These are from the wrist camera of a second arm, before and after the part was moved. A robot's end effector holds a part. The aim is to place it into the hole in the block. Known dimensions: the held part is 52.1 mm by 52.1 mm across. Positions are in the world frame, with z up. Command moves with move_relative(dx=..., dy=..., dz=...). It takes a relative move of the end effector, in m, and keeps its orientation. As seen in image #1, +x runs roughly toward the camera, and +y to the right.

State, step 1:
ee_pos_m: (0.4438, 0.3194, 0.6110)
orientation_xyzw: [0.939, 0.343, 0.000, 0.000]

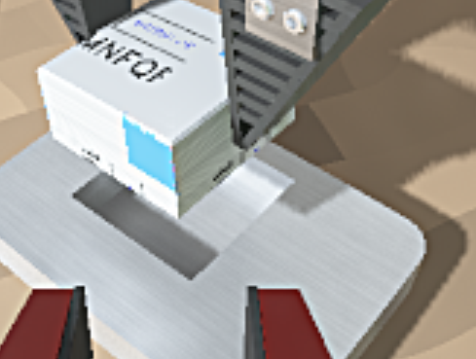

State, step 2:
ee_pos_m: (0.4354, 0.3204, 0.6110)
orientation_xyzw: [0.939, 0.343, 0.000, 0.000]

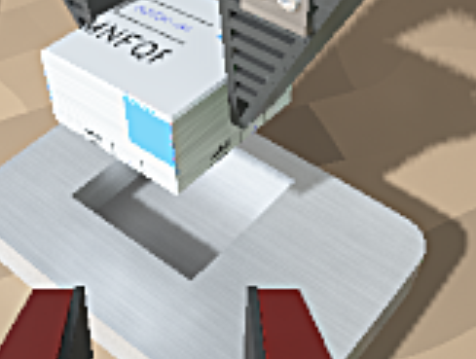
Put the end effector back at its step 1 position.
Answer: move_relative(dx=0.0084, dy=-0.0010, dz=0.0000)

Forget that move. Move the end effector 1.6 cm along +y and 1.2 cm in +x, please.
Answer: move_relative(dx=0.0120, dy=0.0160, dz=0.0000)
